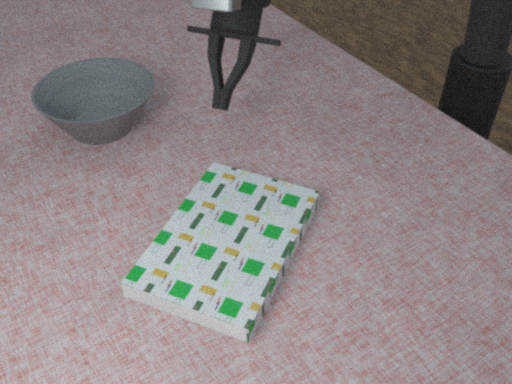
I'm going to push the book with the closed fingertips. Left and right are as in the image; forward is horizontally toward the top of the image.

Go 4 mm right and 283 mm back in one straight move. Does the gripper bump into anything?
No.
